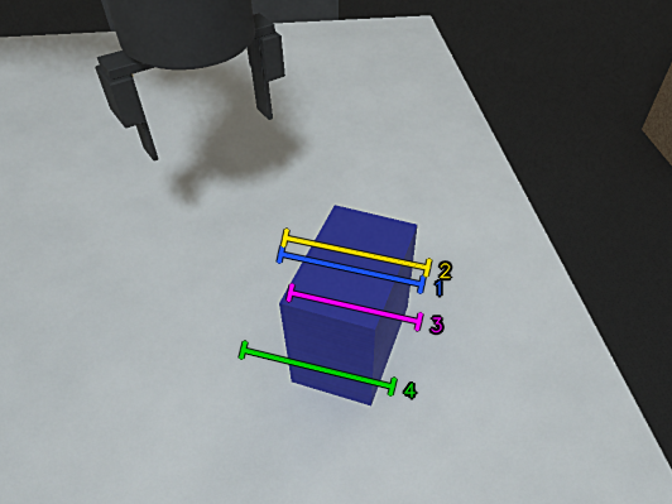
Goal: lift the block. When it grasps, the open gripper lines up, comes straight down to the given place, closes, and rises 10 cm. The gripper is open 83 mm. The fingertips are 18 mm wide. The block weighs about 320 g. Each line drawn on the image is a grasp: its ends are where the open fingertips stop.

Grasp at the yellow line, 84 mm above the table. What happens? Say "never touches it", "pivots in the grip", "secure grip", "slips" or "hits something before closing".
never touches it
